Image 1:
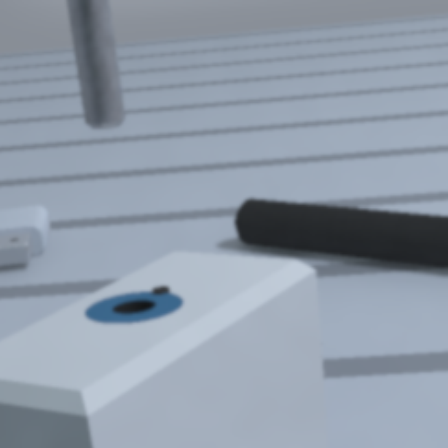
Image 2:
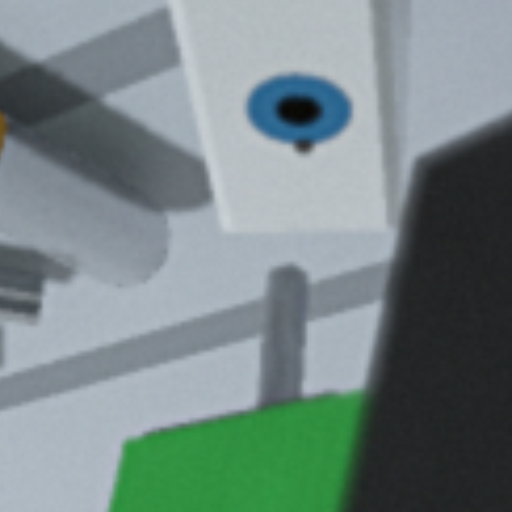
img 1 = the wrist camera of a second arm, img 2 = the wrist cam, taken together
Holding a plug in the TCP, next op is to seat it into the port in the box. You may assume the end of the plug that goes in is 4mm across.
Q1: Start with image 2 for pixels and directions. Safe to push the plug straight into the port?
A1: Yes. It's lined up and straight, so guide it straight in.
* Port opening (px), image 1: [134, 307]
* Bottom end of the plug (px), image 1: [106, 126]
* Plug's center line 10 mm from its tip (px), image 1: [90, 18]
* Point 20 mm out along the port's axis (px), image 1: [106, 112]
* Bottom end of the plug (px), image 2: [288, 272]
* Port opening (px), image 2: [298, 110]
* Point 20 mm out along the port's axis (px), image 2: [286, 285]
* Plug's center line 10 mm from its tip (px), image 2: [281, 366]
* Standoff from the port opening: 18.7 mm
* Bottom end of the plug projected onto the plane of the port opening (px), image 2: [299, 109]
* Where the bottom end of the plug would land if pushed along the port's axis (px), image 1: [132, 307]
